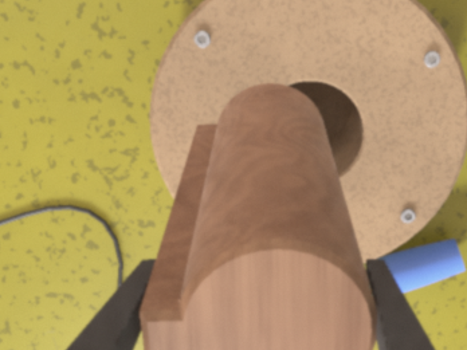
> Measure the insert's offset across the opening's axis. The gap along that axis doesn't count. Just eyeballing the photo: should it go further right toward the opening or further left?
It should go further right.

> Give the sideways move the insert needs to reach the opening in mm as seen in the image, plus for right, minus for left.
+11.8 mm

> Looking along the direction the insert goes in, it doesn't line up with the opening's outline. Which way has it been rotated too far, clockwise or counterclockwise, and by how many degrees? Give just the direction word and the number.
counterclockwise 5

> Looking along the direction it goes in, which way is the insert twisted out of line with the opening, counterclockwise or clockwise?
It's twisted 5° counterclockwise out of line.

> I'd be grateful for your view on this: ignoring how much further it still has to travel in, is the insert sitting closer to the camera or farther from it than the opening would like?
closer

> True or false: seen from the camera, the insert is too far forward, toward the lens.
True

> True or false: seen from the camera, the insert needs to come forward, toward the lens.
False

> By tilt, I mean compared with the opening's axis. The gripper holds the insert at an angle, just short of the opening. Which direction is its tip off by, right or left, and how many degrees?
Left, 3 degrees
